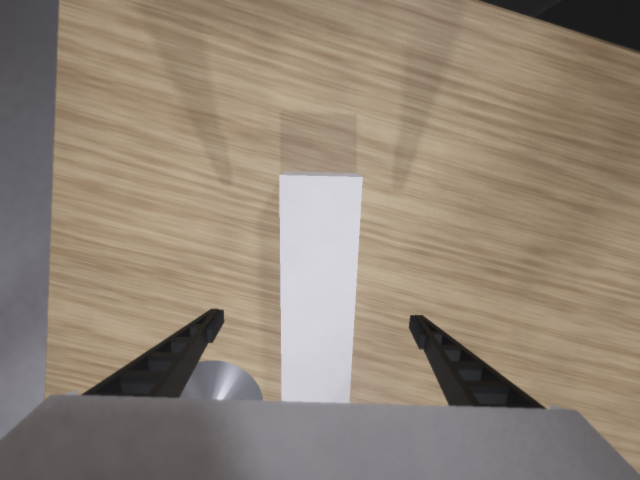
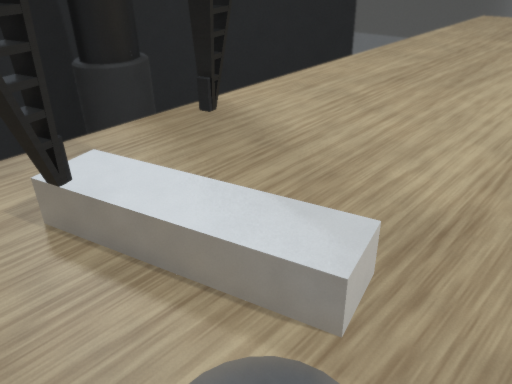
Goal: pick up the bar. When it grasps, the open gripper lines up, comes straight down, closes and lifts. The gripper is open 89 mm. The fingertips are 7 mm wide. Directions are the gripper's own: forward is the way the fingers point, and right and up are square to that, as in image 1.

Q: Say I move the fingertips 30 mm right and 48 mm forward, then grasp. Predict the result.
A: A finger hits the bar on the way in.

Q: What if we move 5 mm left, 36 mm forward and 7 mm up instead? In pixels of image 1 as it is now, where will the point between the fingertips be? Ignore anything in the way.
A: [309, 276]

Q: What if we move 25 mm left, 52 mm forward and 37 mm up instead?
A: [278, 218]

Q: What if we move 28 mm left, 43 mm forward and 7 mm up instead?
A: [271, 270]

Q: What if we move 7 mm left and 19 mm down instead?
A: [302, 352]

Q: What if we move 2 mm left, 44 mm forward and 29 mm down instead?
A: [313, 323]

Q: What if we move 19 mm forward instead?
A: [317, 300]

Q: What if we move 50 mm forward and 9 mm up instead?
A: [318, 264]

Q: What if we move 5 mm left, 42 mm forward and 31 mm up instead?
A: [311, 233]
